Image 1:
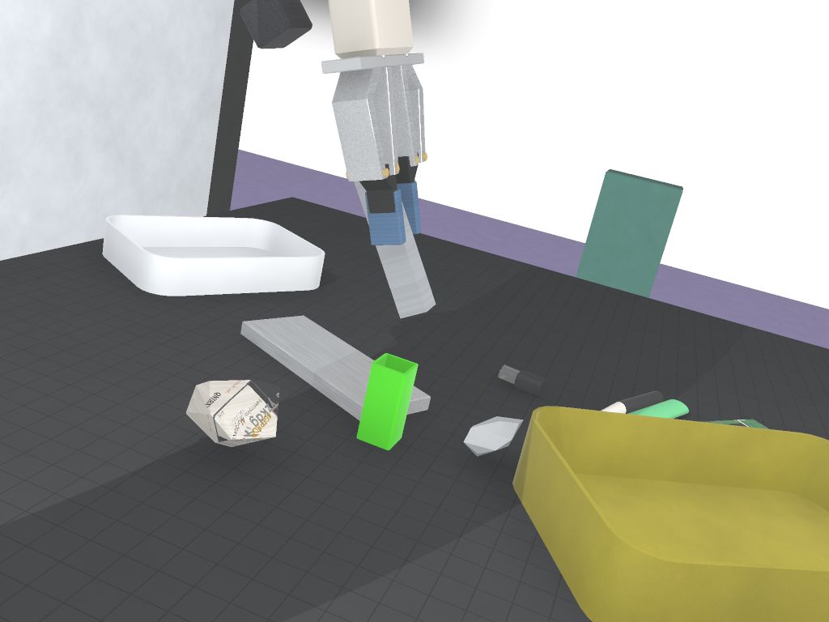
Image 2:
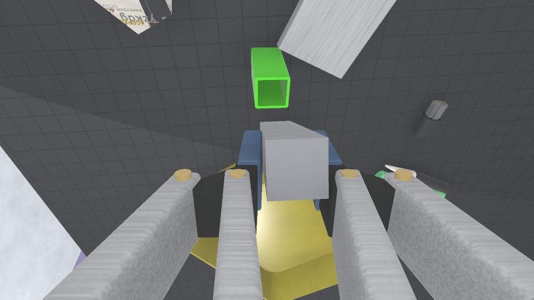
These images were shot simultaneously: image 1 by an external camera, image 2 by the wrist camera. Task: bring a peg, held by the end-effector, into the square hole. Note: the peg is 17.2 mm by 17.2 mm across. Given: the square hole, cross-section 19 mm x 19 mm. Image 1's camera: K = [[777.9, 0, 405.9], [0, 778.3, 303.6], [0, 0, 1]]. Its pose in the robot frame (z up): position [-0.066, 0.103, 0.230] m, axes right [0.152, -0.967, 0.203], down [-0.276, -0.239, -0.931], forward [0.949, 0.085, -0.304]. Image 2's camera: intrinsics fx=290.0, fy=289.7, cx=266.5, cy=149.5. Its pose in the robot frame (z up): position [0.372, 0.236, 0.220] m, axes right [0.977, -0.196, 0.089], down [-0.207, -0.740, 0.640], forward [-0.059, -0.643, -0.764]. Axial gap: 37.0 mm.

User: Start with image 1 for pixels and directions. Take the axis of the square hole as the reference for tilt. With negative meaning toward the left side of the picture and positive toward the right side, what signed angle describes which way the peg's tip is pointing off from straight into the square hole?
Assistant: +31°
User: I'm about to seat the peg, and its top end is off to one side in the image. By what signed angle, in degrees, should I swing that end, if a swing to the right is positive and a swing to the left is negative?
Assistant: 31°
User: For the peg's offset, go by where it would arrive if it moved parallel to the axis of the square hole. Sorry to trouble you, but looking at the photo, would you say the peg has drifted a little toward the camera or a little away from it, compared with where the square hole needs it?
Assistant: toward
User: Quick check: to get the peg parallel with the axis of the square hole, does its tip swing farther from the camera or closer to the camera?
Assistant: Farther
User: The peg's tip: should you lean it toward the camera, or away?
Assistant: away
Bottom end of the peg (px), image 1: [418, 311]
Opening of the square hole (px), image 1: [395, 363]
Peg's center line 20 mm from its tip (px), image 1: [407, 279]
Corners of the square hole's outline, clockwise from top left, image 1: [375, 363], [387, 354], [415, 364], [404, 373]
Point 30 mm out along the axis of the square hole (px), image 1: [405, 317]
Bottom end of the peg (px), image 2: [275, 136]
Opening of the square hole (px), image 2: [272, 93]
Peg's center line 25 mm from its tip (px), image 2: [278, 141]
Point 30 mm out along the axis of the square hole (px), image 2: [277, 118]
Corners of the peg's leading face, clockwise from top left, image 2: [259, 121], [289, 120], [290, 150], [261, 151]
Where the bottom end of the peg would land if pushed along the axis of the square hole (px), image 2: [269, 103]
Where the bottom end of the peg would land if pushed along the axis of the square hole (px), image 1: [405, 368]
